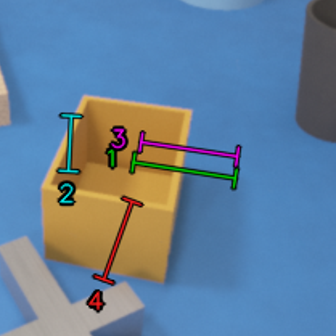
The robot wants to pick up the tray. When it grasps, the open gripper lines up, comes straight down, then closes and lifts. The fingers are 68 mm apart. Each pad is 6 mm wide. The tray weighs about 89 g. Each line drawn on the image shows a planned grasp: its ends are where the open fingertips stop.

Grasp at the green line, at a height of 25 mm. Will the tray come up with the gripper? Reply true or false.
true
